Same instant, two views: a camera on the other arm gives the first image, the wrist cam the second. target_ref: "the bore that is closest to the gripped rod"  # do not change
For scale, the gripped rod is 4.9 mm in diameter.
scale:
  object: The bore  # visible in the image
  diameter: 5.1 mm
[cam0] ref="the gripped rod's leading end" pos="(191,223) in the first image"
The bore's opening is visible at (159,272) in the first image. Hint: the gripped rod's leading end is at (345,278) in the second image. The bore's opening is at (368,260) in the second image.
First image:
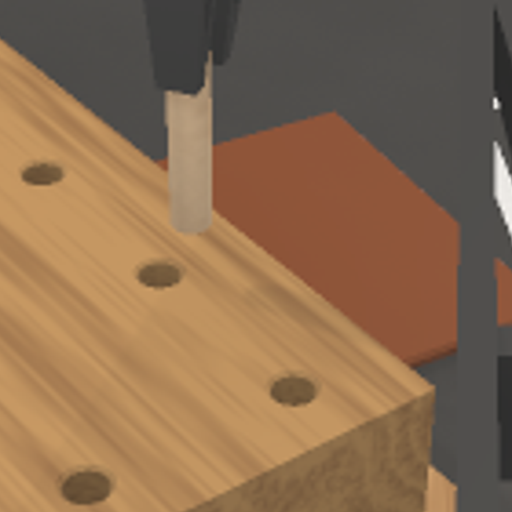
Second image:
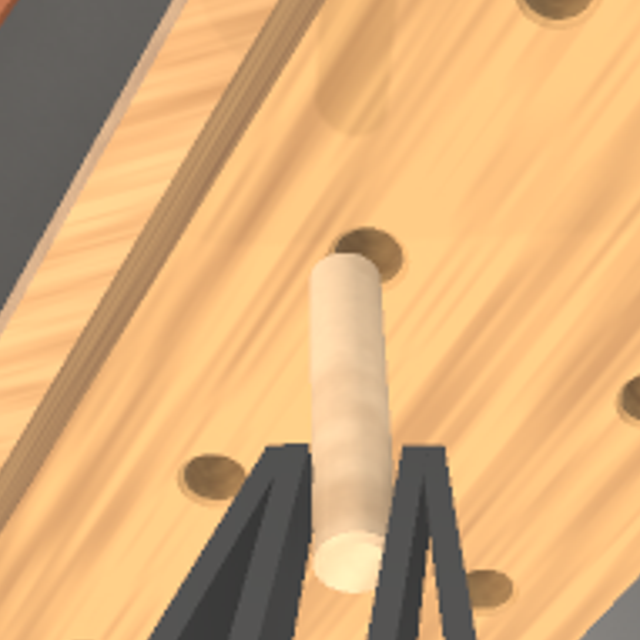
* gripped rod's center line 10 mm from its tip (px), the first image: (190,154)
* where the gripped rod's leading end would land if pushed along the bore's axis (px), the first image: (190,274)
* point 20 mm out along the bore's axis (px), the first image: (160,128)
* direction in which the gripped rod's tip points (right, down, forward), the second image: [-0.16, -0.65, 0.74]
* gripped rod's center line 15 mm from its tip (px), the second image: (350,412)
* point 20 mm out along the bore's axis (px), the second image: (353,432)
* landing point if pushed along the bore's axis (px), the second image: (351,221)
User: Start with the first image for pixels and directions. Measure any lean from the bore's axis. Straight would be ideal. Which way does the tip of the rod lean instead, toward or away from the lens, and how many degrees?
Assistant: Away from the lens, 4°
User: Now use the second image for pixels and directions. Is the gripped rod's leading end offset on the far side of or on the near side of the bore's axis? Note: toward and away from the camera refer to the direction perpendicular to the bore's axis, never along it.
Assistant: near side
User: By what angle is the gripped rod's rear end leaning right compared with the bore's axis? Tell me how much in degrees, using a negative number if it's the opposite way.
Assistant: 5
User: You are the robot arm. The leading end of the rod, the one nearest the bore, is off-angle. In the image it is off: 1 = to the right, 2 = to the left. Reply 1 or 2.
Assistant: 2
